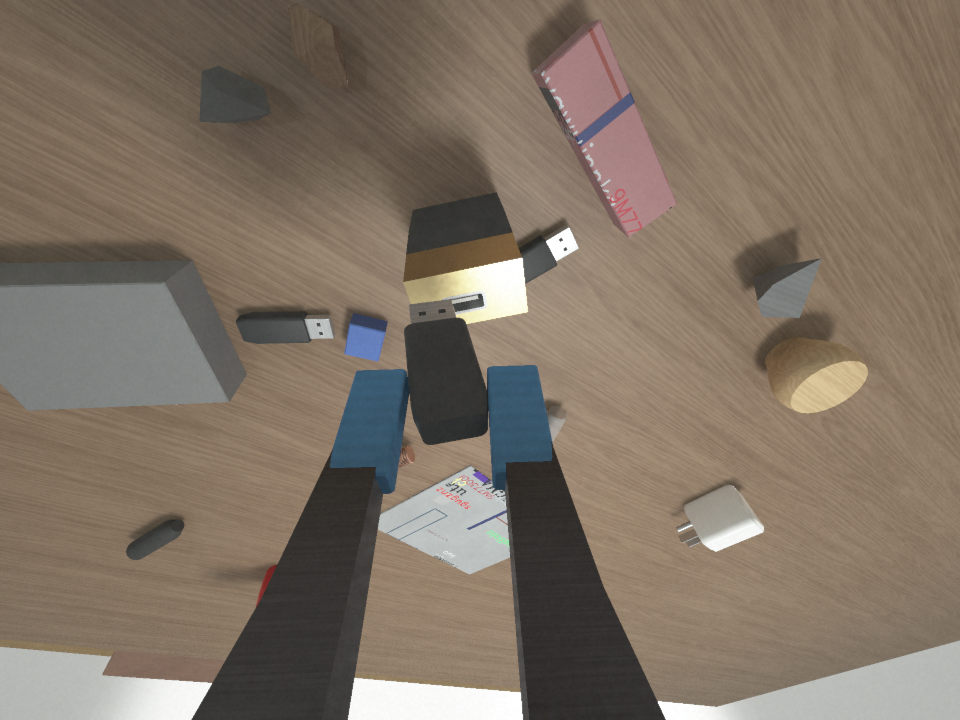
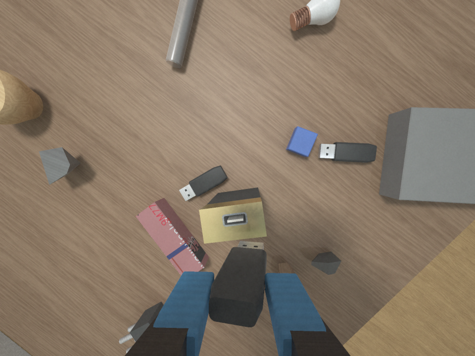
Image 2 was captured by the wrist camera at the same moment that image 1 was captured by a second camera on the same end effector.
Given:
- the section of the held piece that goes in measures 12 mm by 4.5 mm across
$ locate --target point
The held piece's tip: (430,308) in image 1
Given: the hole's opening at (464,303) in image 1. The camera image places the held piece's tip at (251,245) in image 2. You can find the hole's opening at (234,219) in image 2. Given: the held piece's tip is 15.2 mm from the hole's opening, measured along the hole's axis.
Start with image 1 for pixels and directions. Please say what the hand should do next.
Tilt the held piece's tail end 6° left, pivoting on its tip. Roll it 9° counterclockwise, as seen from its tail end. Shift the held piece 10 mm right and 9 mm away from the camera. Then push it straight in.
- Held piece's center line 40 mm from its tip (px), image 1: (451,413)
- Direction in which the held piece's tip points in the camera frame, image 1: [-0.20, -0.64, 0.74]
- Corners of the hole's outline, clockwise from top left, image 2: (223,216), (244,213), (246,222), (224,225)
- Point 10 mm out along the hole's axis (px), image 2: (233,224)
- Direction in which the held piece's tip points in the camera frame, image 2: [0.19, -0.05, 0.98]
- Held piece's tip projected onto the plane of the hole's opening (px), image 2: (251,235)
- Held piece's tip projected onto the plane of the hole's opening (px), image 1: (431,280)
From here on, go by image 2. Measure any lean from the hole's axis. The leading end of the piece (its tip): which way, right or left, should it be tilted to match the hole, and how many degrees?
Left, 6°
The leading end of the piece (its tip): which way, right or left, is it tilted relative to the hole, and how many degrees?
Right, 6°
